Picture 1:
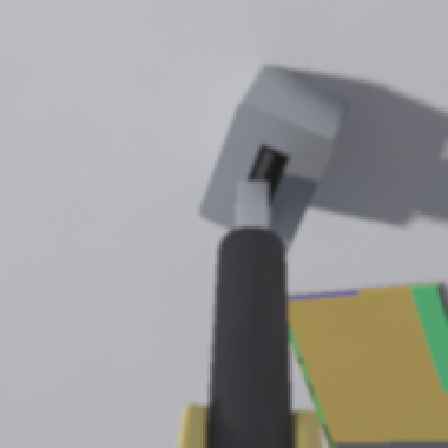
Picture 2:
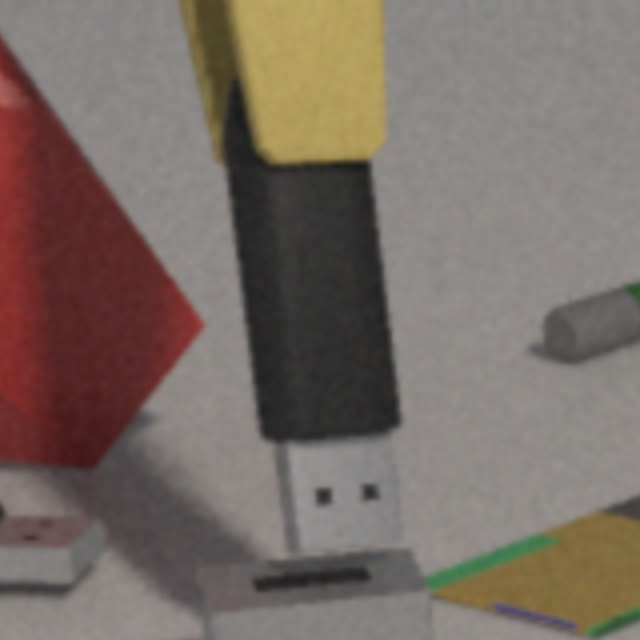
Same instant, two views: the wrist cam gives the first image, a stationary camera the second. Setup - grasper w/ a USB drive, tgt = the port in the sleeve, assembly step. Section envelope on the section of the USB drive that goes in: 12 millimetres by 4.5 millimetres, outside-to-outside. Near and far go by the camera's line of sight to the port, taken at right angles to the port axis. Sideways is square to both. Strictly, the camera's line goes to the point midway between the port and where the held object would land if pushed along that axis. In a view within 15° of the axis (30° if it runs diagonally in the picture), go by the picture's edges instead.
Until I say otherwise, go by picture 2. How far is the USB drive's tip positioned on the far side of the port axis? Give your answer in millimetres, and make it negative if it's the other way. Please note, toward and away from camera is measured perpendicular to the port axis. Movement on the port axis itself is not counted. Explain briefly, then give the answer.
Picture 2: leading end at (346, 547), port at (311, 579)
Picture 1: leading end at (251, 211), port at (263, 180)
Let g be the gap along the axis, d the offset away from picture 2's camera, and s the offset to the right in picture 2
s ≈ 4.0 mm
In picture 2 it looks 3.1 mm out along the axis: 0.95 g + 0.32 d = 3.1
In picture 1 it looks 0.4 mm across the axis (right is positive): 1.0 d - 0.04 s = 0.4
Solving: g = 3.1 mm, d = 0.6 mm
So: 0.6

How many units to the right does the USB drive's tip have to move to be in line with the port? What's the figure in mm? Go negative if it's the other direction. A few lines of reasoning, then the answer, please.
Leading end at (346, 547), port at (311, 579)
Gap along the axis ≈ 3.1 mm
Pushed straight in, it lands at (348, 574)
Its miss has a component of 37.3 px to the right
Scale that way ≈ 9.39 px/mm
Offset = 37.3 / 9.39 = 4.0 mm
So: -4.0

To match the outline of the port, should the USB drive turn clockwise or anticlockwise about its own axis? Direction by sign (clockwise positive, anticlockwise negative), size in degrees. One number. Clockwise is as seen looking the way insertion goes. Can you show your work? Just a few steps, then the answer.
Across its leading end, its midline runs from (293, 553) to (397, 541)
Matched to the port, that would run from (289, 553) to (401, 541)
So it's rolled about 15° anticlockwise
So: 15

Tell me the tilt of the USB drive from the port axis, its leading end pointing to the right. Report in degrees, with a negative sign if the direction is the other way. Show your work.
Leading end at (346, 547)
30 mm back along its center line: (311, 266)
If it were straight, that would be at (319, 273)
The difference has a component of 6.8 px to the left
At about 9.64 px/mm, that's 6.8 / 9.64 = 0.7 mm
Its tail end leans asin(0.7 / 30) = 1° that way, so its leading end points to the right
So: 1

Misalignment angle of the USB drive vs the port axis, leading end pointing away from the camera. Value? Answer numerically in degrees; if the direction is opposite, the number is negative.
-16

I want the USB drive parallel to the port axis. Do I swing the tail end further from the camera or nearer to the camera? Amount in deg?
16° nearer
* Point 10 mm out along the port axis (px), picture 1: (246, 216)
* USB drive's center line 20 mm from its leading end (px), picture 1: (250, 306)
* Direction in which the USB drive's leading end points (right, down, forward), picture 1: [0.05, -0.46, 0.89]
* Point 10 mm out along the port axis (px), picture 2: (302, 490)
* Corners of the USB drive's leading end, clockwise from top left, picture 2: (285, 553), (390, 541), (405, 541), (300, 553)
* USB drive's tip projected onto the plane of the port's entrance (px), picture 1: (256, 200)
